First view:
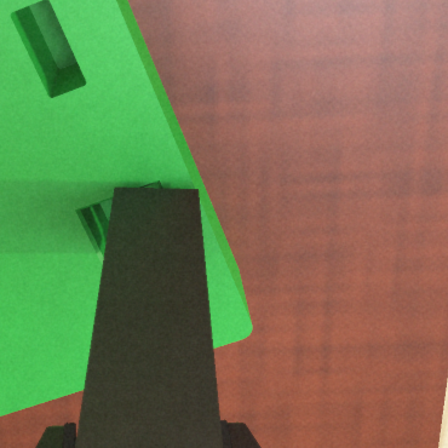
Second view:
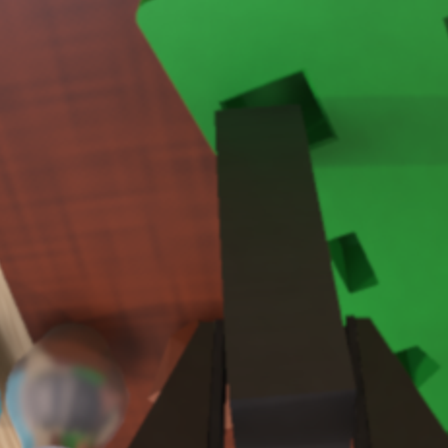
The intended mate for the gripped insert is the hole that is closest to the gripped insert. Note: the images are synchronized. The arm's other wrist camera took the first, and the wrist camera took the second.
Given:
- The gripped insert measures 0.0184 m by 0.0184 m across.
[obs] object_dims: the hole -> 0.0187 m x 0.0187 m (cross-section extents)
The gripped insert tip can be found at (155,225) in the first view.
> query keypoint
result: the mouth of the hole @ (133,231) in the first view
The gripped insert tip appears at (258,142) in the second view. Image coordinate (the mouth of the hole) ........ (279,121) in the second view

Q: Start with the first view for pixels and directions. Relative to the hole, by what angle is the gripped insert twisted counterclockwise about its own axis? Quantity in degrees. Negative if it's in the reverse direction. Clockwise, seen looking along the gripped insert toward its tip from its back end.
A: -22

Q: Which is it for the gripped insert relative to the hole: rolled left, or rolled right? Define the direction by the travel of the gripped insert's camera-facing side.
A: Right

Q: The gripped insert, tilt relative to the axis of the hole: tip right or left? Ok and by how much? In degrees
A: 3° right

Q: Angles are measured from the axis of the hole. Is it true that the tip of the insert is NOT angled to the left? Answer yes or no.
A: yes

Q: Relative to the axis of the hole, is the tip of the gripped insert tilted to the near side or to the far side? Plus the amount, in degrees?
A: 1° to the far side

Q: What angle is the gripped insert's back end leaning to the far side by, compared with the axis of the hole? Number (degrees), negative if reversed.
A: -1

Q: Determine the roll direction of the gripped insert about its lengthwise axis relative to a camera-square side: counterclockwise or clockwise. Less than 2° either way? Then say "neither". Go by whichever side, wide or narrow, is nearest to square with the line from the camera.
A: neither

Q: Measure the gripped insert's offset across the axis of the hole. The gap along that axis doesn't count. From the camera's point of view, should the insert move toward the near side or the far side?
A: Toward the far side.

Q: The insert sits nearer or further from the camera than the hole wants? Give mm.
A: Nearer, 3.4 mm.

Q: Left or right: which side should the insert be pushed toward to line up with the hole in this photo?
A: left

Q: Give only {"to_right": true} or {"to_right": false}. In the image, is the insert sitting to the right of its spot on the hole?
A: {"to_right": true}
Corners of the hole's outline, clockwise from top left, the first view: (80,211), (157,184), (186,251), (111,276)
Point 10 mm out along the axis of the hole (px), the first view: (133,257)
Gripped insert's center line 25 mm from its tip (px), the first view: (154,293)
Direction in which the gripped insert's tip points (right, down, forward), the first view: [0.05, -0.33, 0.94]
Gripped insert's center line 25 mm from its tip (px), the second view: (266,212)
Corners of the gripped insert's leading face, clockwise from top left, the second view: (214,110), (299,104), (300,172), (220,178)
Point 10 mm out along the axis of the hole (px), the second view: (281,145)
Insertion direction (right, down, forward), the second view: [-0.06, -0.74, 0.67]
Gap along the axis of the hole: 2.8 mm
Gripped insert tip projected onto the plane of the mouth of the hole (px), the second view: (258,135)
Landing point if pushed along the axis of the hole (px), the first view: (155,218)
